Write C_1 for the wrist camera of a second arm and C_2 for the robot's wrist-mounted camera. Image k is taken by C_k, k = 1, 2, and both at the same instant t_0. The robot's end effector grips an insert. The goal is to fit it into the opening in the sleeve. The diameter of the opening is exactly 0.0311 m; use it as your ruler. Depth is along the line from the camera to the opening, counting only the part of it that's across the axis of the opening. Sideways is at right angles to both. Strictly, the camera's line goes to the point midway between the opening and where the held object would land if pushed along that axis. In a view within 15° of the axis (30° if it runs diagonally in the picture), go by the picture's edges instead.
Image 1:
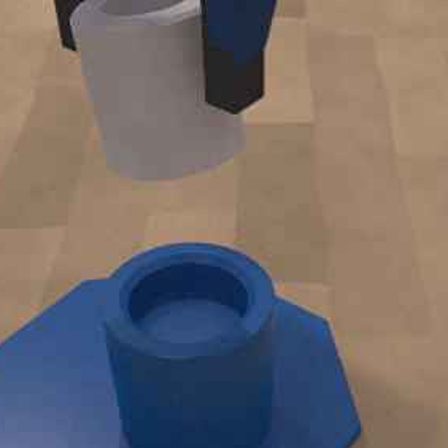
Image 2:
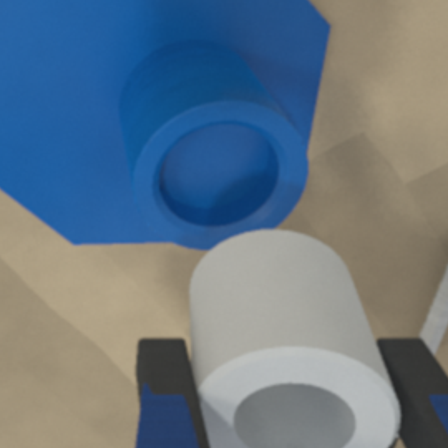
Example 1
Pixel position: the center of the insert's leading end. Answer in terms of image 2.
x=268, y=293

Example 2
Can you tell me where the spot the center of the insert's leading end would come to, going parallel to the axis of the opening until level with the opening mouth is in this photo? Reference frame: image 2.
x=220, y=182

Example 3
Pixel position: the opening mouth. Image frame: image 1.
x=187, y=295

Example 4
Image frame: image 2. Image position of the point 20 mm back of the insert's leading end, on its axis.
x=283, y=372

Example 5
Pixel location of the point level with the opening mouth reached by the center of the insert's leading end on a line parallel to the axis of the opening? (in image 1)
x=187, y=295

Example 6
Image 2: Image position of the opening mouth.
x=220, y=181

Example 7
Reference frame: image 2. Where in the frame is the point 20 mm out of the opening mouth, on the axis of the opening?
x=239, y=227

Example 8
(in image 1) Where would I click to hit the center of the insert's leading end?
x=175, y=147

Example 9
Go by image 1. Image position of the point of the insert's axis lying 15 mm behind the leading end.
x=161, y=78

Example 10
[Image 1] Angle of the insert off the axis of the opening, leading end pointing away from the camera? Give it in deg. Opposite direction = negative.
-7

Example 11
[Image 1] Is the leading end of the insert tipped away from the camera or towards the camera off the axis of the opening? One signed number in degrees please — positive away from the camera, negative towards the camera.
-7

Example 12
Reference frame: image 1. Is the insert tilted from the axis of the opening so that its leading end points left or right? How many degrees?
7 deg right

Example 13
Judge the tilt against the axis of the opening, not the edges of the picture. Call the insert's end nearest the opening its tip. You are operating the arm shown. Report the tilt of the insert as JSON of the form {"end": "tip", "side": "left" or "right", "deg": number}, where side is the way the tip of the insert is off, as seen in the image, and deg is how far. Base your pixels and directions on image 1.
{"end": "tip", "side": "right", "deg": 7}

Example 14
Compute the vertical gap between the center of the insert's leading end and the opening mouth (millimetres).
43

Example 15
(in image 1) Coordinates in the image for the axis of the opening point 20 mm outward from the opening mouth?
x=182, y=231

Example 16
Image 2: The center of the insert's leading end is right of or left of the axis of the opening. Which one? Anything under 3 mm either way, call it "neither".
neither
